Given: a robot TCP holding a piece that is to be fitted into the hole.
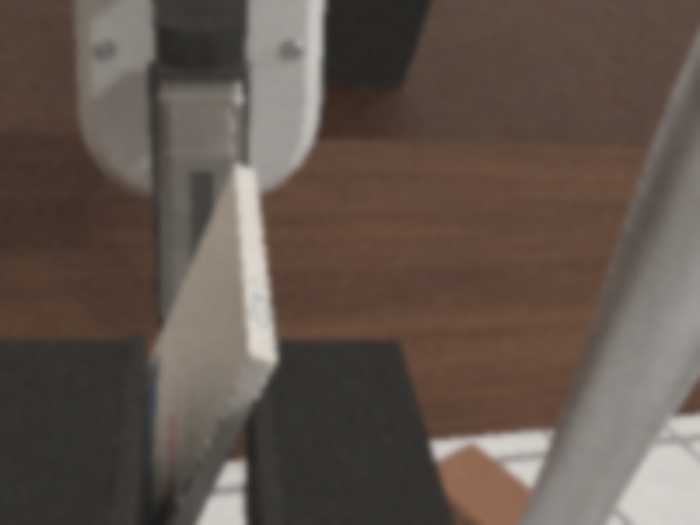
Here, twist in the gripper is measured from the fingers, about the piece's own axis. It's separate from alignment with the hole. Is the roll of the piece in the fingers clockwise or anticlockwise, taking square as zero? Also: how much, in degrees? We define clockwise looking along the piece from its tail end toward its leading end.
21 deg clockwise

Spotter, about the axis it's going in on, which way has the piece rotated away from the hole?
Clockwise

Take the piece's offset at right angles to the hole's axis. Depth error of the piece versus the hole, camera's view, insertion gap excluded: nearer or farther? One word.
nearer
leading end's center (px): [201, 265]
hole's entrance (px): [201, 272]
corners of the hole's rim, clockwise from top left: [189, 172], [213, 172], [212, 365], [190, 365]
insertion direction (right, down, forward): [0.00, -0.34, 0.94]
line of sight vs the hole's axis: 30 deg
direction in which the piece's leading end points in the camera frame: [0.00, -0.36, 0.93]
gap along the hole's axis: 9.2 mm
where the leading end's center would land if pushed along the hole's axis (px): [201, 224]
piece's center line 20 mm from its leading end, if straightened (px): [202, 381]
